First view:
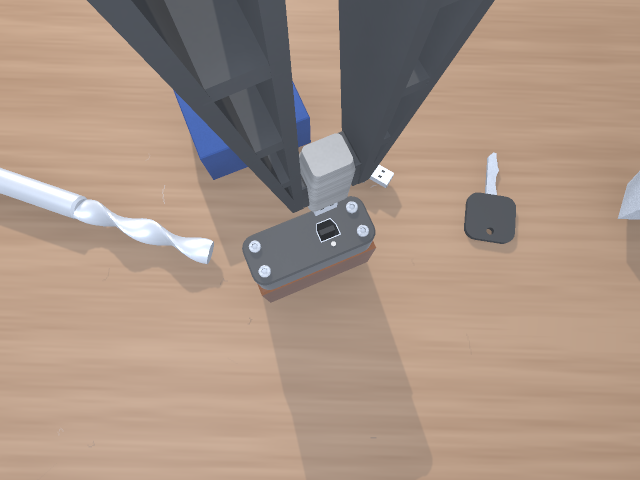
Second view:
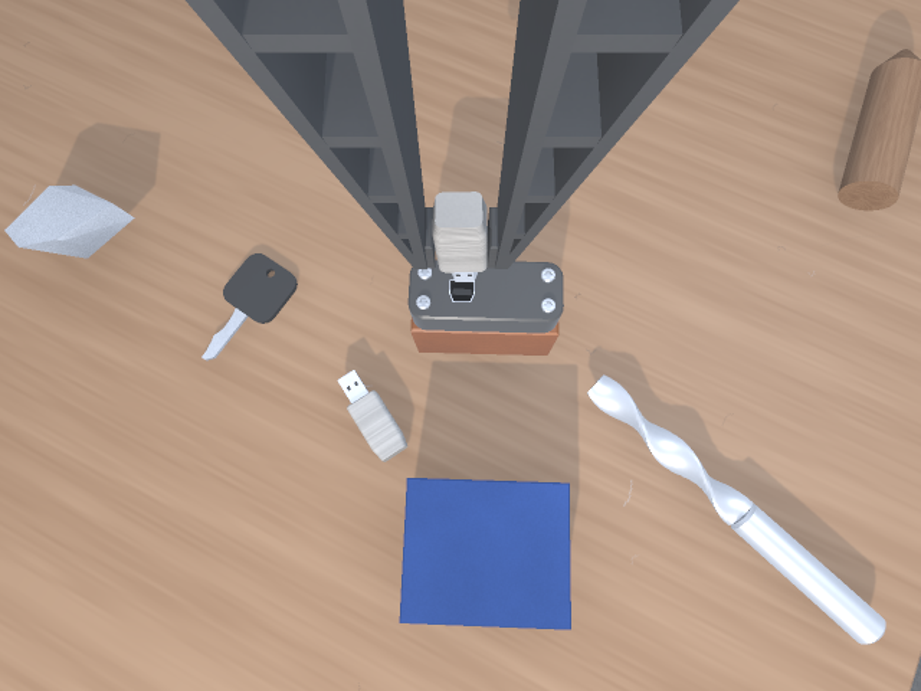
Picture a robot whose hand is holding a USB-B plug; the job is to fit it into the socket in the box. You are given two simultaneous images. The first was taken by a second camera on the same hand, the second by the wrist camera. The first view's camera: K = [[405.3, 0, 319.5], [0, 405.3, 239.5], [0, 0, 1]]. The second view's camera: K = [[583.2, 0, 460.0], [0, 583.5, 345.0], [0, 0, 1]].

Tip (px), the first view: (321, 202)
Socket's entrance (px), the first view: (327, 229)
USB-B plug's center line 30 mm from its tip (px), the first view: (325, 167)
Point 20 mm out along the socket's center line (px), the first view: (328, 215)
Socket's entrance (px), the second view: (462, 291)
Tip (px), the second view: (464, 270)
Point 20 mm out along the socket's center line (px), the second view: (460, 270)
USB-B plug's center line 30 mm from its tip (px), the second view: (460, 225)
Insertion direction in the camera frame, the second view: [0.02, 0.24, 0.97]
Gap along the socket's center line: 27 mm
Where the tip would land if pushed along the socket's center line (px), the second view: (465, 299)
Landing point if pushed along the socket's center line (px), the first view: (321, 224)

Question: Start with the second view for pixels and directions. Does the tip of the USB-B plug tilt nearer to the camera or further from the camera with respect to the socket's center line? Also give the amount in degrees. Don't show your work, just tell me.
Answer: Nearer, 1°

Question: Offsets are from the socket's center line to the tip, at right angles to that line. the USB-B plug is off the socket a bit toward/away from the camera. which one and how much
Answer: toward, 3 mm

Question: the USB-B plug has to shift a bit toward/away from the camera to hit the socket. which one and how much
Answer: away, 3 mm

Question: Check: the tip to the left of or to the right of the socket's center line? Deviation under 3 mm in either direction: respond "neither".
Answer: neither

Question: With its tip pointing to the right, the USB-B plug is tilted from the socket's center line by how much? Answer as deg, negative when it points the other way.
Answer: 1
